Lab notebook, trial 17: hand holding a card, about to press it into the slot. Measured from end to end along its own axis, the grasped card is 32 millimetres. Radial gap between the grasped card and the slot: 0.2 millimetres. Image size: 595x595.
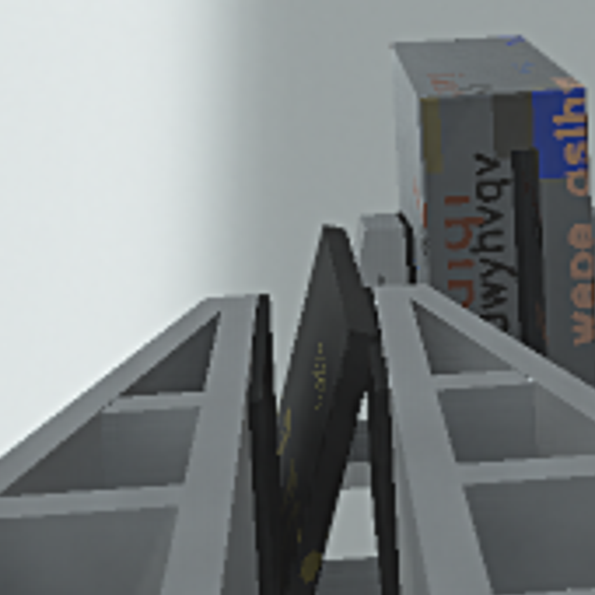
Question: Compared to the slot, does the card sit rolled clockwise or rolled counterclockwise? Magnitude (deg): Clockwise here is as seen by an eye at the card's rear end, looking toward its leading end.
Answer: clockwise, 17°
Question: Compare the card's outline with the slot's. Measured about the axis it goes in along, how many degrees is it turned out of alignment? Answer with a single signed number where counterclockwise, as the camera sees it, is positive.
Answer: -17 degrees
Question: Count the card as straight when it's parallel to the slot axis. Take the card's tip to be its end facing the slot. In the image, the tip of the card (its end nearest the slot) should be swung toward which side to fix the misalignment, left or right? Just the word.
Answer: right
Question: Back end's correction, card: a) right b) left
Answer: b
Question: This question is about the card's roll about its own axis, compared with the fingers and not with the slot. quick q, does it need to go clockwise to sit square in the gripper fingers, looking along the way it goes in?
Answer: no
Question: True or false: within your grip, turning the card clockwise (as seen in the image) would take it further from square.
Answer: True
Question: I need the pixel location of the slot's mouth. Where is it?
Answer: [530, 278]
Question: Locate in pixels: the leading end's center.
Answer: [302, 355]
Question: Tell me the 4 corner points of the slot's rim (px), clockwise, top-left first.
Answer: [510, 150], [538, 148], [549, 405], [522, 407]
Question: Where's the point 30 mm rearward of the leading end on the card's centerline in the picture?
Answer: [320, 490]
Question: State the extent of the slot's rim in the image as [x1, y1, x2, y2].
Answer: [510, 148, 549, 407]
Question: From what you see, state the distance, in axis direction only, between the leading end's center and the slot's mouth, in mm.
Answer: 6.2 mm
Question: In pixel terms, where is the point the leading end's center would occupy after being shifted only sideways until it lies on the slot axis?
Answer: [540, 297]
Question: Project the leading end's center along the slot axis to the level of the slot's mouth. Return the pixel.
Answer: [302, 334]
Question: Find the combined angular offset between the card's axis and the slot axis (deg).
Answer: 2°
